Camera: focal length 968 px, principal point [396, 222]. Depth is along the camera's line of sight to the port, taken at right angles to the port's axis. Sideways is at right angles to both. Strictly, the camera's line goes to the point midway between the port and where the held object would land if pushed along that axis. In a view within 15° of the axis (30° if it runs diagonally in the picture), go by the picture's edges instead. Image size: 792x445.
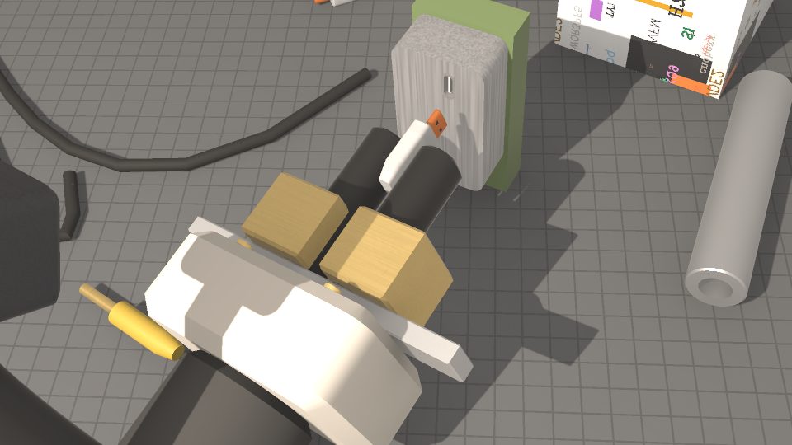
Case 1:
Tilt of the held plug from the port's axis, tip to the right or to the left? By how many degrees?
1 deg right
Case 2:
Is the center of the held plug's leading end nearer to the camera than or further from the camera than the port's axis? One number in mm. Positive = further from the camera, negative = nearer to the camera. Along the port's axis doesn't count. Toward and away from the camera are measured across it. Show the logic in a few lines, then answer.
Tip at [441, 117], port at [448, 86]
Gap along the axis ≈ 9.4 mm
Pushed straight in, it lands at [455, 97]
Its miss has a component of 4.9 px further from the camera
Scale that way ≈ 2.04 px/mm
Offset = 4.9 / 2.04 = 2.4 mm
Answer: 2.4
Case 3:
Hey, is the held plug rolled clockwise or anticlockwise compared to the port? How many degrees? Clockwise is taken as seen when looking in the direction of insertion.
11 deg anticlockwise
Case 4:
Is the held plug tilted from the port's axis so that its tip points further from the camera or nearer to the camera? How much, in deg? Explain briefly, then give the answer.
If it were straight, the held plug would be seen about 52° from end-on
It's seen about 68° from end-on
Its back end leans 68 - 52 = 16° further from the camera, so its tip points nearer to the camera
Answer: 16 deg nearer
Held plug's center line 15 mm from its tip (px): [414, 154]
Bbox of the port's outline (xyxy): [443, 75, 452, 97]
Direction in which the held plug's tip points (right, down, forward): [0.56, -0.79, 0.27]
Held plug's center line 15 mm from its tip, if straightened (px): [419, 149]
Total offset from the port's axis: 4.5 mm
